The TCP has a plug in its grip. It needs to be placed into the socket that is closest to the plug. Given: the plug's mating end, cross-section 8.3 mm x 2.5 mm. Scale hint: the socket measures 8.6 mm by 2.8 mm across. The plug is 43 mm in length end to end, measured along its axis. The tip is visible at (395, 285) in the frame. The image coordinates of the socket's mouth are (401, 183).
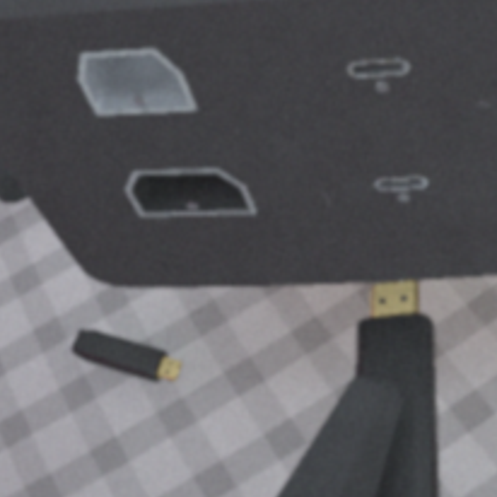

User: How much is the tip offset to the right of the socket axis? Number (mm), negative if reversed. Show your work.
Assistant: Tip at (395, 285), socket at (401, 183)
Gap along the axis ≈ 20.1 mm
Pushed straight in, it lands at (395, 186)
Its miss has a component of 6.0 px to the left
Scale that way ≈ 5.62 px/mm
Offset = 6.0 / 5.62 = 1.1 mm
=> -1.1
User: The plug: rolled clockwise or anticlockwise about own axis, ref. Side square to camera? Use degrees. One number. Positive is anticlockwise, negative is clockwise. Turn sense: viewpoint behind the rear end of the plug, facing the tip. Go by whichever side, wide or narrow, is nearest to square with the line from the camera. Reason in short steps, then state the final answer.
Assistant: Across its tip, its midline runs from (371, 288) to (419, 282)
Square to the camera, that would run from (370, 285) to (419, 285)
So it's rolled about 15° anticlockwise
=> 15
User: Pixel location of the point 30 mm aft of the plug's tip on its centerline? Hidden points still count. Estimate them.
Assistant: (396, 456)
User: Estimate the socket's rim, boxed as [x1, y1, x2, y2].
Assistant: [377, 178, 425, 188]
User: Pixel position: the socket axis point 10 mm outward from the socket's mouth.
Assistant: (401, 231)
